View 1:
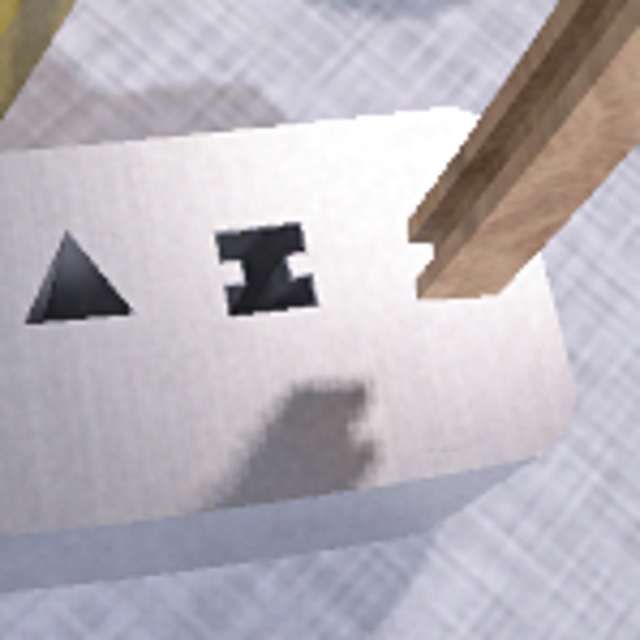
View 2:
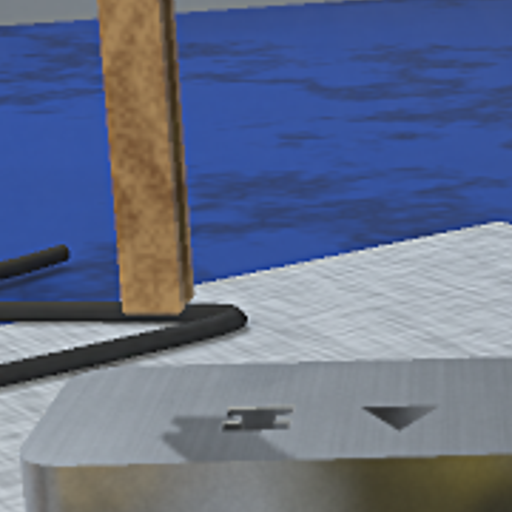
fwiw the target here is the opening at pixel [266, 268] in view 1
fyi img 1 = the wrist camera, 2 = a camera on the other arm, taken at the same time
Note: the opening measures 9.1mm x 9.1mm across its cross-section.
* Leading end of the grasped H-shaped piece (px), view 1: (449,261)
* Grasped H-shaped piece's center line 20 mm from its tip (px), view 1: (521,173)
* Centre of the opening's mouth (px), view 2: (257,418)
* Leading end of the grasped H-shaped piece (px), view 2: (159,307)
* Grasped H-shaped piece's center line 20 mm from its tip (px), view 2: (149,168)
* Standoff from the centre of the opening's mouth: 14.5 mm
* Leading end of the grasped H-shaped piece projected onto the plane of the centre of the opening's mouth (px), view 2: (166,403)
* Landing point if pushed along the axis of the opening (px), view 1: (405,312)

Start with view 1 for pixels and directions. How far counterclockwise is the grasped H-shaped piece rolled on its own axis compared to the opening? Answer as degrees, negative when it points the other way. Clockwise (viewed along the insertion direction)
-5

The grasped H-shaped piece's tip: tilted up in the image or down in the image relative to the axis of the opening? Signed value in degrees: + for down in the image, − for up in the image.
0

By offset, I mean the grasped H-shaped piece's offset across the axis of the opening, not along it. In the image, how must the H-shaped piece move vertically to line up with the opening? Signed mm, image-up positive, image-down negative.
+5.7 mm

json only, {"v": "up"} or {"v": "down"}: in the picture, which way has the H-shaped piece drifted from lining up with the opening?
{"v": "down"}

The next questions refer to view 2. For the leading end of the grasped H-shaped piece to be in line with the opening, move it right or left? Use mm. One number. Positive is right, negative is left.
12.5

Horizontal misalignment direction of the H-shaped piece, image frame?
left
